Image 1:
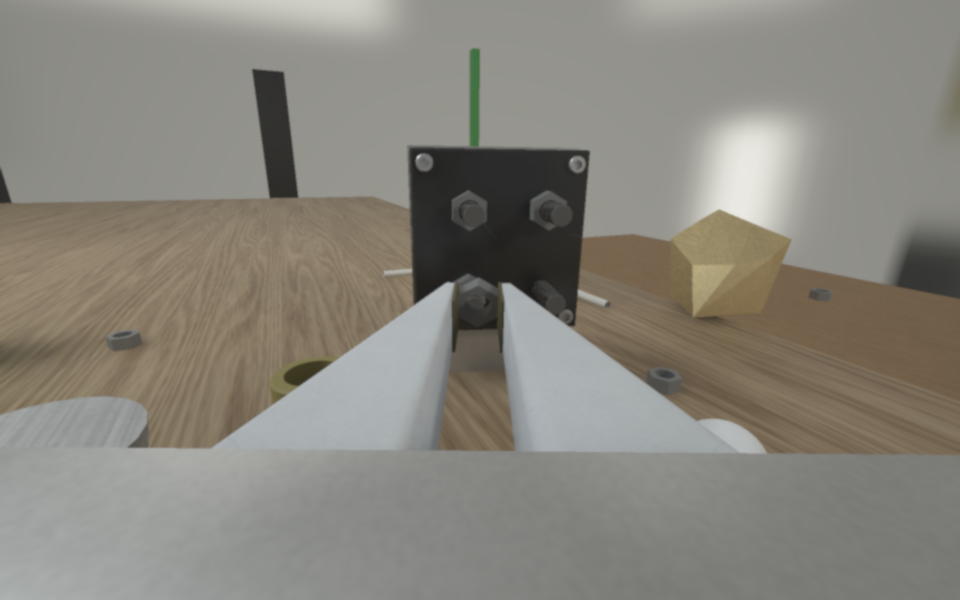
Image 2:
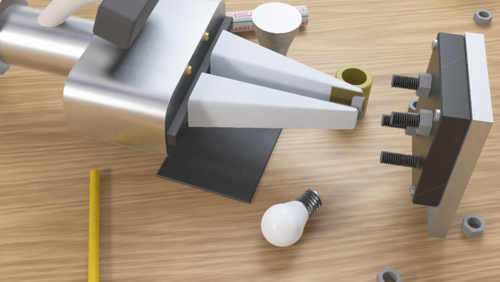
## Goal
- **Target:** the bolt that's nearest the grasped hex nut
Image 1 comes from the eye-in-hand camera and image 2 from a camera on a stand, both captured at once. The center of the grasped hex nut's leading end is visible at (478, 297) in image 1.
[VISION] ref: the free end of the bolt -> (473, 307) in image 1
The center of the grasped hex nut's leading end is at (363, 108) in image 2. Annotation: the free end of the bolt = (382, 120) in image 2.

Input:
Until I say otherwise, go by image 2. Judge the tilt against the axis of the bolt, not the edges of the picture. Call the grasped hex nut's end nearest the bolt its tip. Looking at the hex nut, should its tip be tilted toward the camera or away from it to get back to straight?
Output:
away

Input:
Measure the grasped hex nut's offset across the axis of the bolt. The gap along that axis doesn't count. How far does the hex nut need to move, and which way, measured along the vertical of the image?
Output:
5.5 mm toward the bottom

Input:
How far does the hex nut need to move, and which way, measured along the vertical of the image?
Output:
5.5 mm toward the bottom

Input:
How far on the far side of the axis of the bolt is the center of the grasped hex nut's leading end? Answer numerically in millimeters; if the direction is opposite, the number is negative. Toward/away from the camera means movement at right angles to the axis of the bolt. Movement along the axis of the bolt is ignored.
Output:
-5.5

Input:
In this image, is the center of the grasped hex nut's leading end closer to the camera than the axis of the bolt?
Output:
yes
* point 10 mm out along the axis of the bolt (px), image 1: (476, 316)
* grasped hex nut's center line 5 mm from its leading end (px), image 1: (477, 304)
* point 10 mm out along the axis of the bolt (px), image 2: (366, 118)
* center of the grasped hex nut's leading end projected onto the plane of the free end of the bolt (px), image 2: (384, 111)
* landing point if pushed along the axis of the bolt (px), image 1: (474, 286)

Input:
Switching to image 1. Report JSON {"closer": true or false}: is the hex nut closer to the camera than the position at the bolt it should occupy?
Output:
{"closer": true}
